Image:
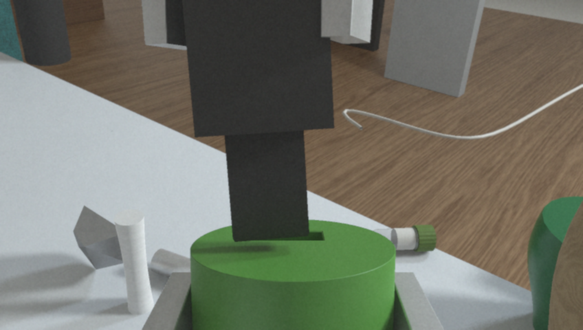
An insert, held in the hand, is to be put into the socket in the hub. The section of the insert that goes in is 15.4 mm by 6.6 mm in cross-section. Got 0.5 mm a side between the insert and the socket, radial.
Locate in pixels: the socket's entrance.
(286, 235)

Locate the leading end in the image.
(270, 234)

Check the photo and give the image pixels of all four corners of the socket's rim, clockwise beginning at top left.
(251, 230), (321, 230), (323, 240), (249, 240)

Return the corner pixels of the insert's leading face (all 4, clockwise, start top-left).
(235, 233), (304, 227), (307, 236), (234, 242)

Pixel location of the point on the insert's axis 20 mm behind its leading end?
(264, 138)

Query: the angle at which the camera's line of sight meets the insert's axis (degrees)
73.4

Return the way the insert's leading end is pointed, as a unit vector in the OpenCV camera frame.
[0.06, 0.98, 0.17]

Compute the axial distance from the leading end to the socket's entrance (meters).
0.0029

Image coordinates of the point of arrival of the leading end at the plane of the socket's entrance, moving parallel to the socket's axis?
(270, 248)

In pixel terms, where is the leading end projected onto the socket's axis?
(286, 222)

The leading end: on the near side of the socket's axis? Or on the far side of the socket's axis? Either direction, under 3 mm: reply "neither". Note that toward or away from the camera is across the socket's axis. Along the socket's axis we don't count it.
near side

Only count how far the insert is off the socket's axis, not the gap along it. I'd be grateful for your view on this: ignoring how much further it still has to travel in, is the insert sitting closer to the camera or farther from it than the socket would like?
closer

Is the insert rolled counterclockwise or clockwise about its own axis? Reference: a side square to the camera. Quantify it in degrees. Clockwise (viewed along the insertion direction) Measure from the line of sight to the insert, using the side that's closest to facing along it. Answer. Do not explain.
1.2° counterclockwise

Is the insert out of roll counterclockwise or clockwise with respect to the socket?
counterclockwise

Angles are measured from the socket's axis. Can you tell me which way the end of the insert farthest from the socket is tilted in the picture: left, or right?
Left

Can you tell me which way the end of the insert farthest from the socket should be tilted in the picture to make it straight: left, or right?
Right

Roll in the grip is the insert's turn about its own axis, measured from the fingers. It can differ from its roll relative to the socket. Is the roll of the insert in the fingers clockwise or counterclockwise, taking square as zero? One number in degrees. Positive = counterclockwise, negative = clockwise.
27.3
